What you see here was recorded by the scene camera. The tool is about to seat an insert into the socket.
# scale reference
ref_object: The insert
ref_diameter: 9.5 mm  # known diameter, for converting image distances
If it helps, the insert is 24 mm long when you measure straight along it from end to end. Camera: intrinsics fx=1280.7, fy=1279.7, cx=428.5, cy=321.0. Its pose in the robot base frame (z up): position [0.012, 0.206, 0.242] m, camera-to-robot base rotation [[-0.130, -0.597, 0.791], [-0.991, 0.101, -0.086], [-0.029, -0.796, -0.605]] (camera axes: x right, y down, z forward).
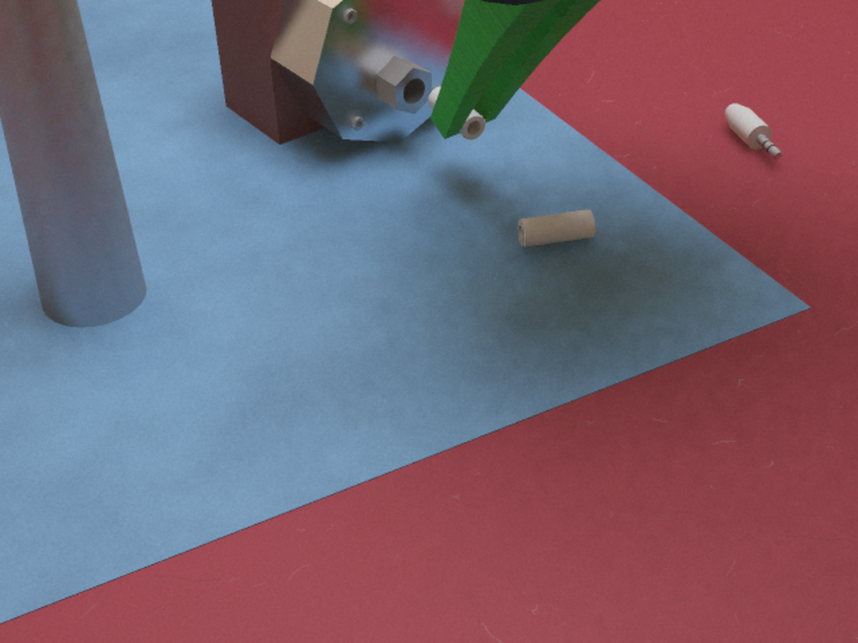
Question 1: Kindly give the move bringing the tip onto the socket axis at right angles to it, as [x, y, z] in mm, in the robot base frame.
[-1.8, 3.2, 0.0]

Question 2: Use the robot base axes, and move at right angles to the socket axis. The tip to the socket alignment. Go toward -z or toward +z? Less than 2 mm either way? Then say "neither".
neither

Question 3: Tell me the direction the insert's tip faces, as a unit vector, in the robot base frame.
[0.93, 0.37, 0.03]

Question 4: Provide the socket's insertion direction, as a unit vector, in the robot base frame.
[0.87, 0.49, 0.00]

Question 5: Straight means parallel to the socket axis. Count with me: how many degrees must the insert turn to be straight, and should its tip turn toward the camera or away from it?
5.0 degrees, toward the camera.

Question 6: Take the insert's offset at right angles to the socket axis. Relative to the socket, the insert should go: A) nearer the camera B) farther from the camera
A

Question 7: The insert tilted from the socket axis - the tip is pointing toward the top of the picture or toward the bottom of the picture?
up

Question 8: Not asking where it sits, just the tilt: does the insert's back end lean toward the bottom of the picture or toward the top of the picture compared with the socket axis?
down
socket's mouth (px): [414, 91]
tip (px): [439, 98]
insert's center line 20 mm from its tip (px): [467, 122]
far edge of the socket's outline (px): [422, 96]
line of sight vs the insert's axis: 40.0°
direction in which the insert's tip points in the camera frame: [-0.48, -0.54, 0.69]

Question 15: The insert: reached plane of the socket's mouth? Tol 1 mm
no
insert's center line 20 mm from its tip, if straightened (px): [474, 118]
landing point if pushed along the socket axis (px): [422, 88]
